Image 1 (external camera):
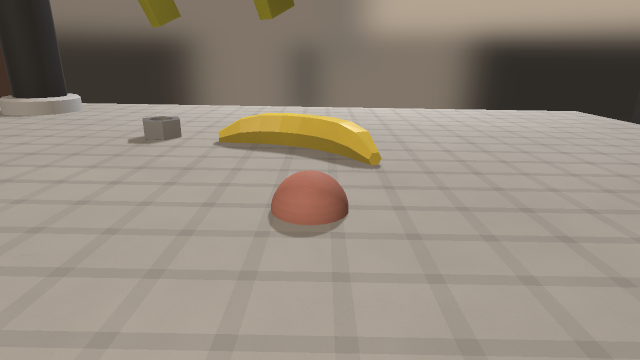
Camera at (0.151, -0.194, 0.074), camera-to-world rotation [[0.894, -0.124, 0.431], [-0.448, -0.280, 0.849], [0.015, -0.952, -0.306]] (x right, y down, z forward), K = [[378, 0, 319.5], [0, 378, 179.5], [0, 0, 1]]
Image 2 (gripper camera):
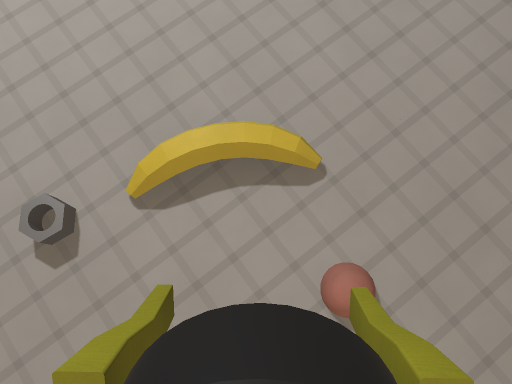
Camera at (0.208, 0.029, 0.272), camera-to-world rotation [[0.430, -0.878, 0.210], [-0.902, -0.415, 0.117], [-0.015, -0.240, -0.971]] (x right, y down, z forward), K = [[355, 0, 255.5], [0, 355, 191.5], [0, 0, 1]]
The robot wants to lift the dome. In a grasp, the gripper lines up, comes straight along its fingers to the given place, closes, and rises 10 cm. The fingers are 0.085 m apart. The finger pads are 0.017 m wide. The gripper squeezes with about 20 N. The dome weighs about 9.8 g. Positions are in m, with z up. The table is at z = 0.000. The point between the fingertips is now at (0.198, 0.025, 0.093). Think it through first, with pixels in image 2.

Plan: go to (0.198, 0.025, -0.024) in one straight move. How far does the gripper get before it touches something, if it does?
Path of the gripper's tip: (261, 302) to (261, 293)
Height above the table: 0.093 m to -0.024 m
After 0.079 m, a finger hits the dome at (333, 298).
Answer: About 0.079 m
